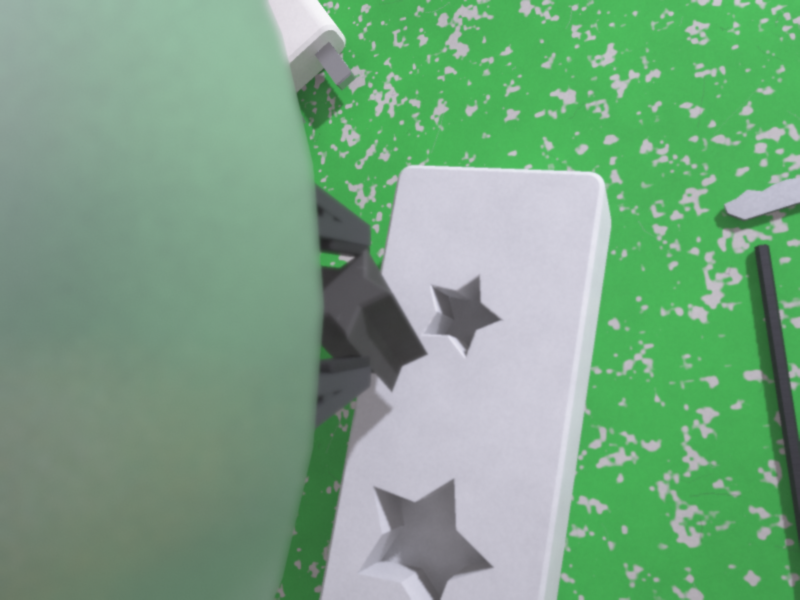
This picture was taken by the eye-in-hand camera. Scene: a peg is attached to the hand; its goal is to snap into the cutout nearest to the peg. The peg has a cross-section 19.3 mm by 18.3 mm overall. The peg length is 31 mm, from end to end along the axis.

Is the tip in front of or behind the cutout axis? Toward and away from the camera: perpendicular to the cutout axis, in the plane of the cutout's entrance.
behind
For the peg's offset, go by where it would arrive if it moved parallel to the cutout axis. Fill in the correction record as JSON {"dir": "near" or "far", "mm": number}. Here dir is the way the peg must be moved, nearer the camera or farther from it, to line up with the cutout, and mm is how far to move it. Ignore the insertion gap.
{"dir": "near", "mm": 10}
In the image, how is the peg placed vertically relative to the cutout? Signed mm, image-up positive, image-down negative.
-15 mm
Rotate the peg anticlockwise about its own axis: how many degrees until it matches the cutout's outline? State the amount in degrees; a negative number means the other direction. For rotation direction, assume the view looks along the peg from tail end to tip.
-7
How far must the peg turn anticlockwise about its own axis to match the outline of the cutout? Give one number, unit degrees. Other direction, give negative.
-7
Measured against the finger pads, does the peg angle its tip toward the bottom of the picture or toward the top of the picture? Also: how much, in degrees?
26° down
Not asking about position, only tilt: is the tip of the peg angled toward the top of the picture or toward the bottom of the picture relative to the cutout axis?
down
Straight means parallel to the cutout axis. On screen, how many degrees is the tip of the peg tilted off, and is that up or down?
18°, down
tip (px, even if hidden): (386, 353)
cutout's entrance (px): (459, 314)
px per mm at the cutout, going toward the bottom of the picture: 4.2
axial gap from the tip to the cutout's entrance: 9 mm
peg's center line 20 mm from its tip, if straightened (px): (348, 343)
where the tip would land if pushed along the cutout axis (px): (400, 356)
